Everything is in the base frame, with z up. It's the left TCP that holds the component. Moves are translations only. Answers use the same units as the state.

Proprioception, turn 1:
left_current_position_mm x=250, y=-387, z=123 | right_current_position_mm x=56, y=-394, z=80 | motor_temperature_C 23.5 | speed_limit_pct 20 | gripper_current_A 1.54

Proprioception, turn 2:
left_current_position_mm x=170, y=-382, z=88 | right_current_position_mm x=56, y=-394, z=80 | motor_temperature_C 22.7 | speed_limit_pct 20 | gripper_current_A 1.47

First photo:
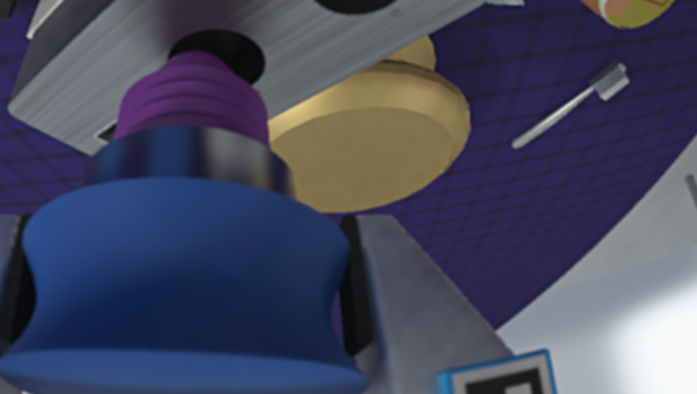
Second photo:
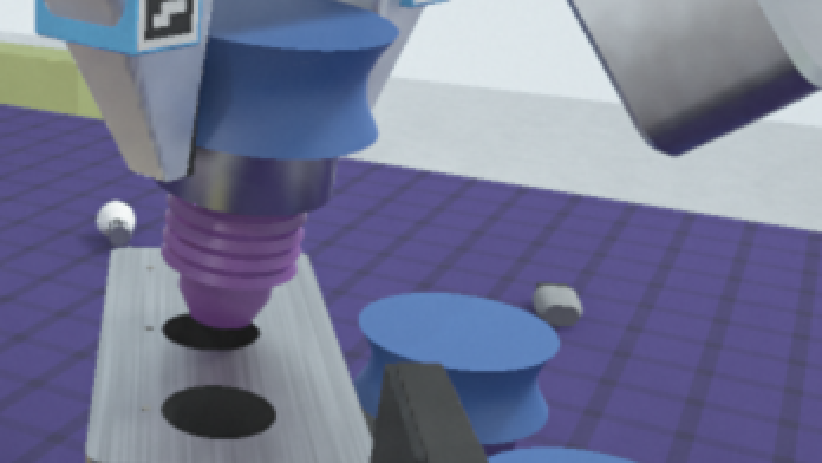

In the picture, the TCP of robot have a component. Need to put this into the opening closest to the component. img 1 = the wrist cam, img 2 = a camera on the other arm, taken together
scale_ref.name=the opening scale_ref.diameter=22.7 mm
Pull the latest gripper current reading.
1.47 A
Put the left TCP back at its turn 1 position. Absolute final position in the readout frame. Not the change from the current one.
x=250, y=-387, z=123
